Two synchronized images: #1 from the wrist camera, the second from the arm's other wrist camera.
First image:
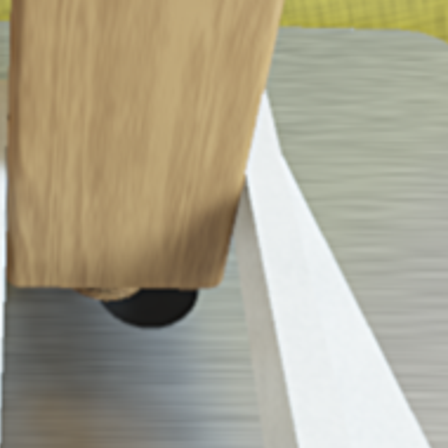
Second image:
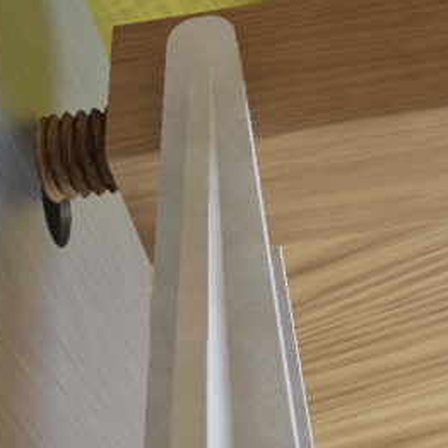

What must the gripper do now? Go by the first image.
Move the held table leg 7 mm right and 3 mm towards the camera. Then push it straight in.
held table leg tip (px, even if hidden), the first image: (103, 261)
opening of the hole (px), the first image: (147, 283)
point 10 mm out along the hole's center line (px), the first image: (153, 246)
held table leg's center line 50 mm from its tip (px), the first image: (128, 35)
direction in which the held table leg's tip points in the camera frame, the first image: [-0.05, 0.72, 0.69]
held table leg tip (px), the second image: (47, 159)
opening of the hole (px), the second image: (57, 200)
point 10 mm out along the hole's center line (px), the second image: (110, 192)
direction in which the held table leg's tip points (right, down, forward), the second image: [-0.98, 0.16, 0.12]
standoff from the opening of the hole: 0 mm
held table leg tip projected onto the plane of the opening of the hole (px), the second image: (47, 159)
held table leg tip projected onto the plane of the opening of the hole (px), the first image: (103, 262)
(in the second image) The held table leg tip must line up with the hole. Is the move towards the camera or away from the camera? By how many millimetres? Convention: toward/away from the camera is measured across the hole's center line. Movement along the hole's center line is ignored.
away, 2 mm
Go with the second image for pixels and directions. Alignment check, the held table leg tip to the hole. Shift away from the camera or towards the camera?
away
